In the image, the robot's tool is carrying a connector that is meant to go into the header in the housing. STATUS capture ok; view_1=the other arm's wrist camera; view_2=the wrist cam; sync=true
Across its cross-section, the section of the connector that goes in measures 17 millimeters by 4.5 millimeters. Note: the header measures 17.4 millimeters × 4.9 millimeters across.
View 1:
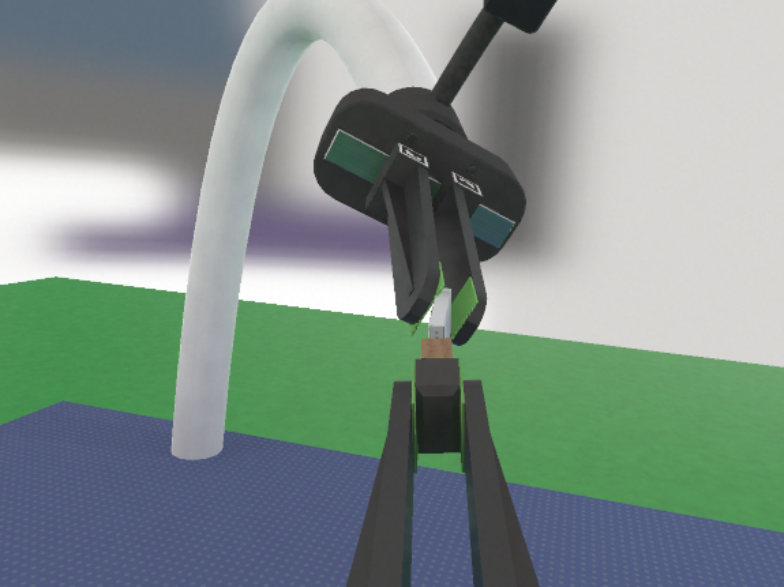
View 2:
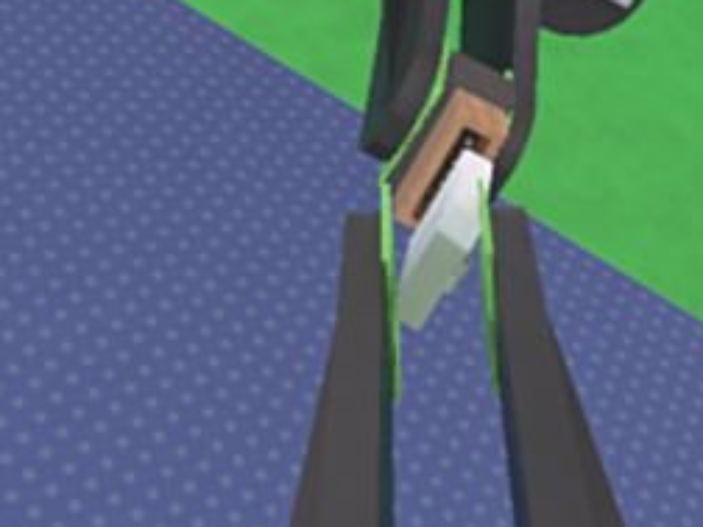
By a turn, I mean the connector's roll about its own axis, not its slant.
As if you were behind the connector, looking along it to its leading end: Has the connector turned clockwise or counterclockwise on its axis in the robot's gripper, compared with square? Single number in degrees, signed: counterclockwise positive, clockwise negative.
-32

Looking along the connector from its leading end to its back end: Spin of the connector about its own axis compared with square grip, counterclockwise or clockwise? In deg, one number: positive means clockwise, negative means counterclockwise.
-32

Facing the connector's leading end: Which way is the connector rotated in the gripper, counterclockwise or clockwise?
counterclockwise

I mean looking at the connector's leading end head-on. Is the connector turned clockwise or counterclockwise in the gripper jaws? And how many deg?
counterclockwise, 32 degrees
